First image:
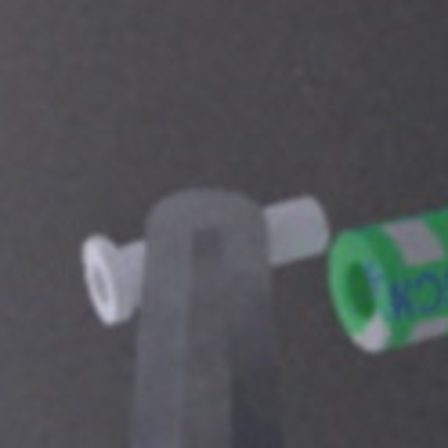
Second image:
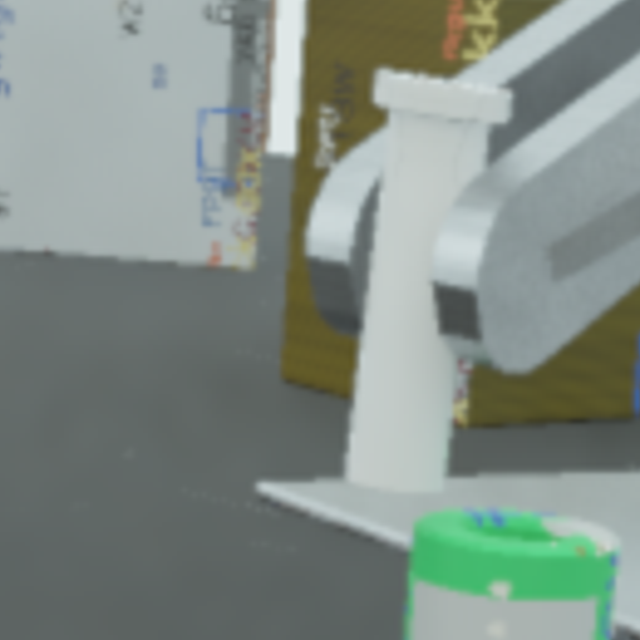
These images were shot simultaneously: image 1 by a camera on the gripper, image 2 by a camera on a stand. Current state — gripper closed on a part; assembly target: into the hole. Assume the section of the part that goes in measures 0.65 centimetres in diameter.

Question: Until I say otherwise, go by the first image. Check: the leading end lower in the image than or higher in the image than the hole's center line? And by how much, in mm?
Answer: higher, 8.7 mm

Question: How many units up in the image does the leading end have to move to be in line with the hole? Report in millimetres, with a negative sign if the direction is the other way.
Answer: -8.7

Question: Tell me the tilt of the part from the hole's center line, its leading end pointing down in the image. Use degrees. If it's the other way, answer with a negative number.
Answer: -3

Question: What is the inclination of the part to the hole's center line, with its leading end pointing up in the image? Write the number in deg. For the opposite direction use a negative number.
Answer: 3
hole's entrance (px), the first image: x=357, y=291
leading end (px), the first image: x=314, y=224
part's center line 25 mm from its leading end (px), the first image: x=116, y=279
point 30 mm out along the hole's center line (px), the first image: x=113, y=350
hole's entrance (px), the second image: x=517, y=528
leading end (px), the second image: x=393, y=483
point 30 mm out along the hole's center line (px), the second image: x=553, y=88
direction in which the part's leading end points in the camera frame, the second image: [-0.16, 0.97, 0.20]
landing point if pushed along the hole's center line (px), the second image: x=391, y=523
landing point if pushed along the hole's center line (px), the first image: x=335, y=219

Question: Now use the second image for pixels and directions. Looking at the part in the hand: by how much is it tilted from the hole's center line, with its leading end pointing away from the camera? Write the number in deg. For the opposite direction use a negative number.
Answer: -1

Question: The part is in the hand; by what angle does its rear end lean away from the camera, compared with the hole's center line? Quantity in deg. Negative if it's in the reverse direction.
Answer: 1
